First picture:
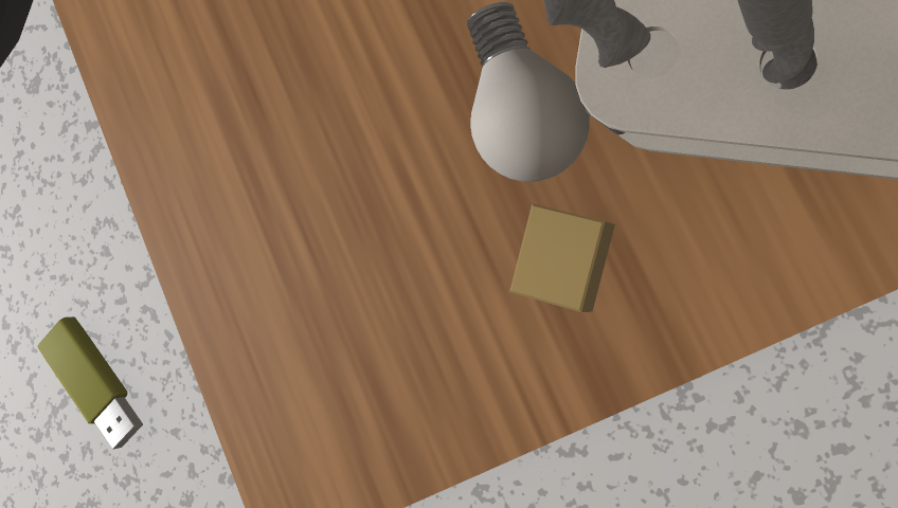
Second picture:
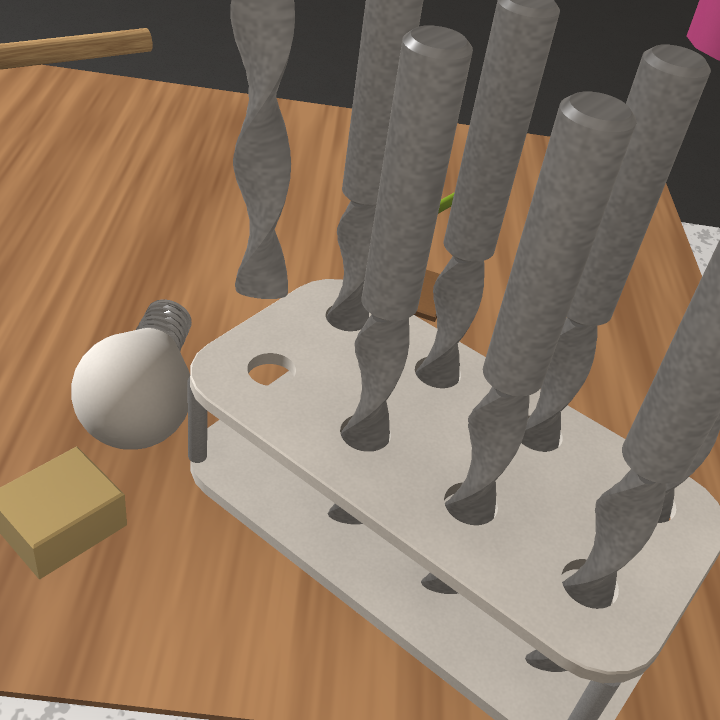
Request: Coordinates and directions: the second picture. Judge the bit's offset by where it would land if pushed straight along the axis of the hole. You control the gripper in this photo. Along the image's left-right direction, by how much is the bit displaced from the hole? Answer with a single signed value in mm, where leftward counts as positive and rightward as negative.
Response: +3.6 mm
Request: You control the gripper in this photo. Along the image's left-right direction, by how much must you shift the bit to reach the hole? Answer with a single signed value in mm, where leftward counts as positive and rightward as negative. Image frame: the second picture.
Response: -3.6 mm
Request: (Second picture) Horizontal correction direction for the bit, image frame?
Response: right
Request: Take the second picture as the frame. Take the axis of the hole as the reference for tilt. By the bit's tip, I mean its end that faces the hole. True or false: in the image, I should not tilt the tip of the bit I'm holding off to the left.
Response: False
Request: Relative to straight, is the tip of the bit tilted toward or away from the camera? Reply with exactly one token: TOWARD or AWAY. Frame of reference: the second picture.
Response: TOWARD
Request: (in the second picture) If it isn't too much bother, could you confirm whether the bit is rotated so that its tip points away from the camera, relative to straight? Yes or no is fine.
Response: No
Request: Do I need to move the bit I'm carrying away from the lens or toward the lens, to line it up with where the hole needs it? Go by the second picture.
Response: I need to move it away from the lens.
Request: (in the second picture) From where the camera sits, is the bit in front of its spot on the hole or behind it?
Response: in front
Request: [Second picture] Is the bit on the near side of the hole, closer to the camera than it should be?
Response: Yes
